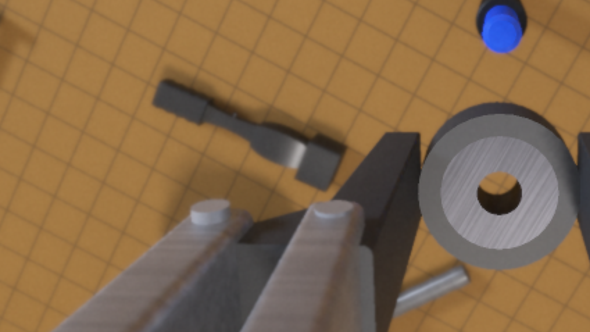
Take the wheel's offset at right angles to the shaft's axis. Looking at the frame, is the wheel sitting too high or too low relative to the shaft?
Too low
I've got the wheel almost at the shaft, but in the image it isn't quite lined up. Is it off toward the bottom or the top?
bottom
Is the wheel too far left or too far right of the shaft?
left
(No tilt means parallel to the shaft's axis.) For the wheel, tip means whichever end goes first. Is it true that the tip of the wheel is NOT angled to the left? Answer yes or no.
no
